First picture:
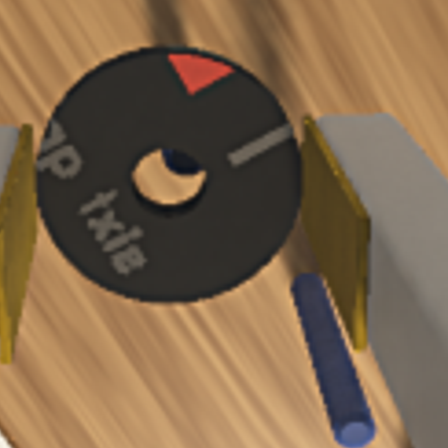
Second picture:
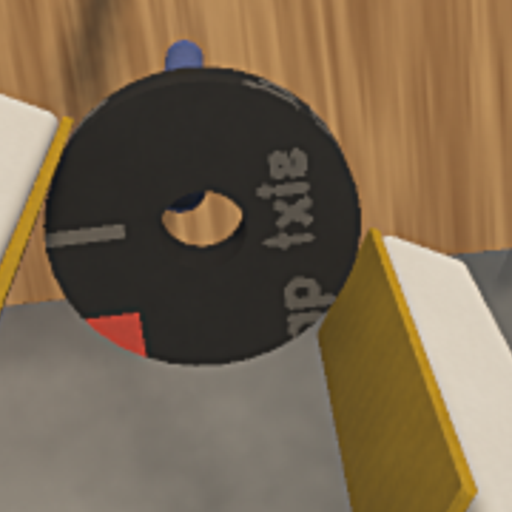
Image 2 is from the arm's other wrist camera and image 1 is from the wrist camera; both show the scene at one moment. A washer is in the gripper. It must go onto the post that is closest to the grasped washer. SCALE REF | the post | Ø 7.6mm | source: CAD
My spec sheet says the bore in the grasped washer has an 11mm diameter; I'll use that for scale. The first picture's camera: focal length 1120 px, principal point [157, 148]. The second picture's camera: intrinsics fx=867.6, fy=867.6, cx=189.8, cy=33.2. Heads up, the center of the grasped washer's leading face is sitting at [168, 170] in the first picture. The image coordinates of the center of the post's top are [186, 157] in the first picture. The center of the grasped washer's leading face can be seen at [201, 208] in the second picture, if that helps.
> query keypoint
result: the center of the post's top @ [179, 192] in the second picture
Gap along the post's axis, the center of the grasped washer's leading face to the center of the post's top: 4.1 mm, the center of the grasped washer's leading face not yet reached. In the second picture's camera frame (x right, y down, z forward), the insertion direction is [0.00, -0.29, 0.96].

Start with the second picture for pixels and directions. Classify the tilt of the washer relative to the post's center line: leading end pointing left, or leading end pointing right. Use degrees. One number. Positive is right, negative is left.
-1.1

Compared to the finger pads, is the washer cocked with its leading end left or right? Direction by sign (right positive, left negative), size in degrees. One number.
-1.8
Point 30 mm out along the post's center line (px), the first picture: [195, 228]
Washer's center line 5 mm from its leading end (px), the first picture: [169, 182]
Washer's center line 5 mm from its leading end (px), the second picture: [202, 227]
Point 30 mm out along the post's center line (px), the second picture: [175, 324]
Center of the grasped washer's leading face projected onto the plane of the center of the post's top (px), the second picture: [201, 194]
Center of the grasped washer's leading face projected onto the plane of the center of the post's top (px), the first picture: [168, 162]

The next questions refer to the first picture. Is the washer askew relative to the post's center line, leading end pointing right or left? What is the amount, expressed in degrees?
1.1° right
